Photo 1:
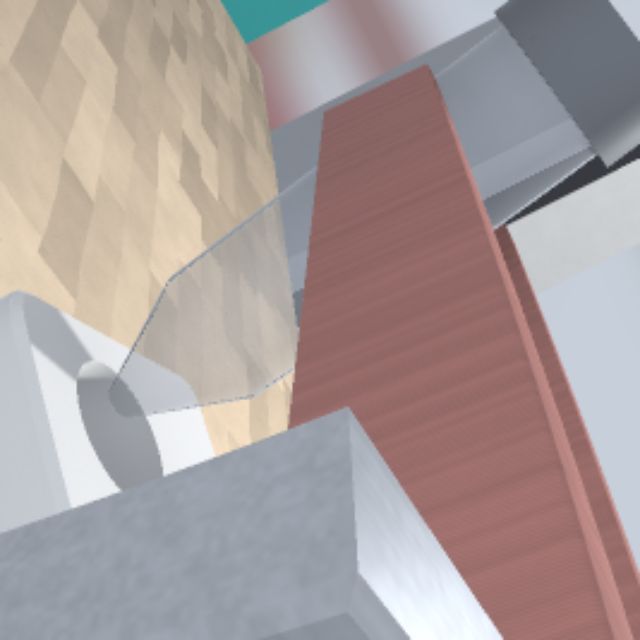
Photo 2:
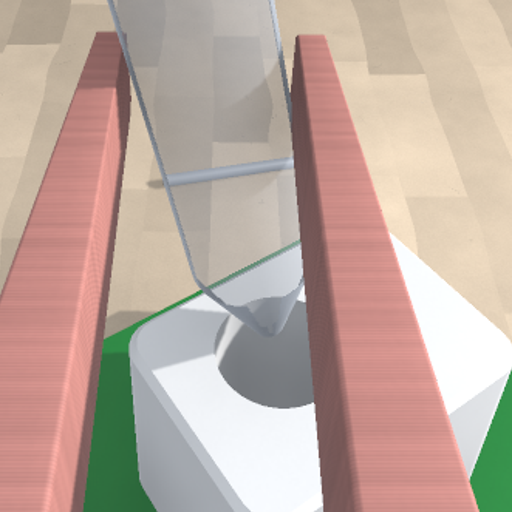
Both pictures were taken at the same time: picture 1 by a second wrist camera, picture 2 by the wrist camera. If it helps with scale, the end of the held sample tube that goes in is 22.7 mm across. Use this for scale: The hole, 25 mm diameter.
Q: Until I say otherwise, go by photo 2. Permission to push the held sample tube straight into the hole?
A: No. Swing the held sample tube's rear end 11.3° right, pivoting on its tip. Shift the held sample tube 2 mm right and 5 mm towards the camera. Then guide it straight in.
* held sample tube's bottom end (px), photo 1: (121, 402)
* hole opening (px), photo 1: (121, 432)
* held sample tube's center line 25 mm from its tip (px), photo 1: (238, 318)
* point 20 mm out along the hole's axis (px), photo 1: (231, 382)
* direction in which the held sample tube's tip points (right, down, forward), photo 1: [-0.77, 0.58, 0.25]
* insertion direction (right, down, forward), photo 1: [-0.88, 0.44, 0.16]
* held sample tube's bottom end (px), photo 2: (269, 324)
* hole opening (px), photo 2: (280, 349)
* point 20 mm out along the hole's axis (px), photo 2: (286, 279)
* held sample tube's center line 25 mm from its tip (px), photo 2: (248, 237)
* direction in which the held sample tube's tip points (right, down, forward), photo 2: [0.17, 0.79, 0.60]
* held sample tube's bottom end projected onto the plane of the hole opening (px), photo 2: (269, 327)
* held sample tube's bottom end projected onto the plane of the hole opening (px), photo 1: (117, 404)
